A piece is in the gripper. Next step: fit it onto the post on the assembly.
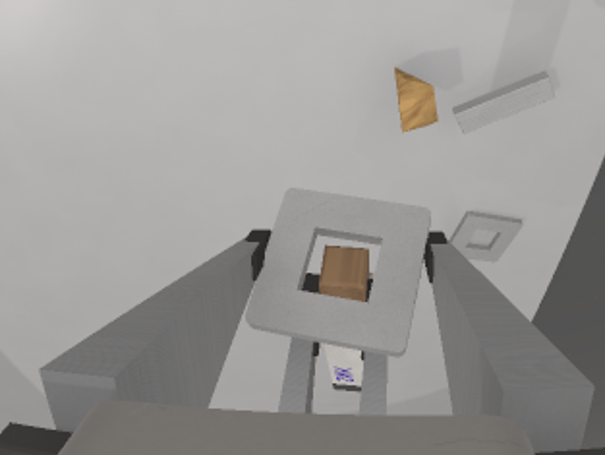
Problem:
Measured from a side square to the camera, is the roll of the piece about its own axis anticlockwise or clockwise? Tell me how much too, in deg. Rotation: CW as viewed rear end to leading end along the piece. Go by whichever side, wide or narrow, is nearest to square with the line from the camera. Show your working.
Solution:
Across its leading end, its midline runs from (269, 258) to (419, 283)
Square to the camera, that would run from (267, 289) to (417, 251)
So it's rolled about 26° clockwise
So: 26° clockwise
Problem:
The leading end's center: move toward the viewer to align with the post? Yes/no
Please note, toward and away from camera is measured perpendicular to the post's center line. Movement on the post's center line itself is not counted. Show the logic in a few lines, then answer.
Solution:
Leading end at (342, 270), post at (344, 264)
Gap along the axis ≈ 2.3 mm
Pushed straight on, it lands at (342, 274)
Its miss has a component of 9.5 px toward the viewer
Scale that way ≈ 2.99 px/mm
Offset = 9.5 / 2.99 = 3.2 mm
So: no
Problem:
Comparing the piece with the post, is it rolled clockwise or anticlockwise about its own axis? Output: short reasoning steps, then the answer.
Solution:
Across its leading end, its midline runs from (269, 258) to (419, 283)
Matched to the post, that would run from (267, 266) to (420, 275)
So it's rolled about 7° clockwise
So: clockwise
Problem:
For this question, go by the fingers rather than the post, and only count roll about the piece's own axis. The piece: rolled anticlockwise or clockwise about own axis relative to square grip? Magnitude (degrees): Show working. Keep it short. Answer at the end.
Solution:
Across its leading end, its midline runs from (269, 258) to (419, 283)
Square in the fingers, that would run from (266, 271) to (420, 269)
So it's rolled about 11° clockwise
So: 11° clockwise
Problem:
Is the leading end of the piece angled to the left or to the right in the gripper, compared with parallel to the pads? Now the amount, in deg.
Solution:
Unclear from this view: probably between 3° left and 26° right. A closer look or another angle would help.
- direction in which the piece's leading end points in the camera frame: [0.04, 0.48, 0.88]
